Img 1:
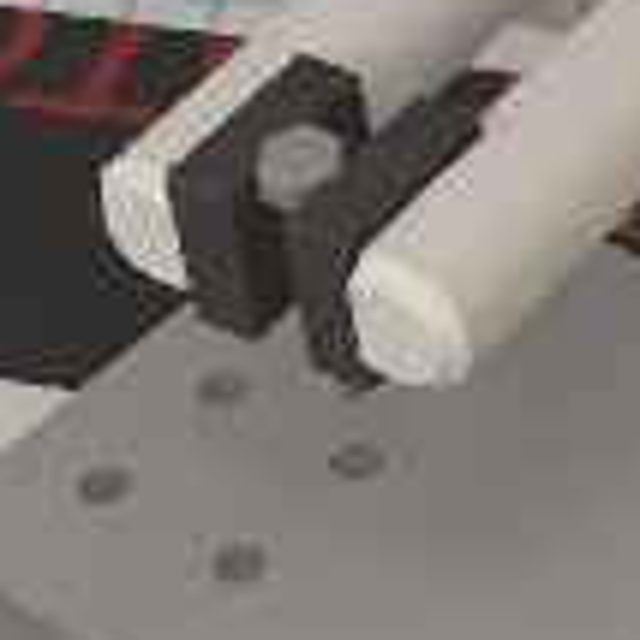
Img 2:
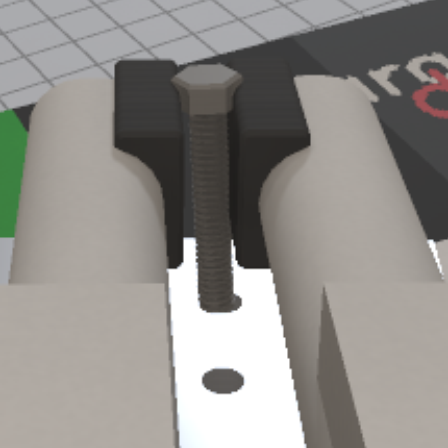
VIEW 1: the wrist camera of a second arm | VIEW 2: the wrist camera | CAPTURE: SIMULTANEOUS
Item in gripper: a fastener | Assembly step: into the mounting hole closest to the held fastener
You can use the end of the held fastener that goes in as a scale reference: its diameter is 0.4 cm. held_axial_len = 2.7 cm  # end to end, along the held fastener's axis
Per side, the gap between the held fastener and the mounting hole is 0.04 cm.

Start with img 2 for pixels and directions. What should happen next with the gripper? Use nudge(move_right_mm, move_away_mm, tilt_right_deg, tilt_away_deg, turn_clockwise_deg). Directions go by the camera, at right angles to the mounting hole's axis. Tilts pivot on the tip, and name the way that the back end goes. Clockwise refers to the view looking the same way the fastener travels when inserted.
nudge(0.6, -0.7, 2, -4, 0)
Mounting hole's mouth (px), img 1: (356, 462)
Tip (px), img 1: (344, 389)
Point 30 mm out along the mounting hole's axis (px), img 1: (317, 190)
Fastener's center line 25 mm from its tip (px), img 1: (302, 168)
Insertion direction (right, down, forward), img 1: [0.08, 0.62, 0.78]
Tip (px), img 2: (216, 305)
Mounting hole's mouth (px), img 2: (223, 380)
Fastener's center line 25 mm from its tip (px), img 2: (206, 89)
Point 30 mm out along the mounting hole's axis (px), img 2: (220, 140)
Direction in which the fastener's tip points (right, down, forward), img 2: [0.08, 0.93, 0.37]
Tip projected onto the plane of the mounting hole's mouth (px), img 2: (217, 376)
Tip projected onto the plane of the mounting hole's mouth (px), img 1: (356, 470)
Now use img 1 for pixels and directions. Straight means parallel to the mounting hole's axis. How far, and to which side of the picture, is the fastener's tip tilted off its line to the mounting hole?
2° to the right
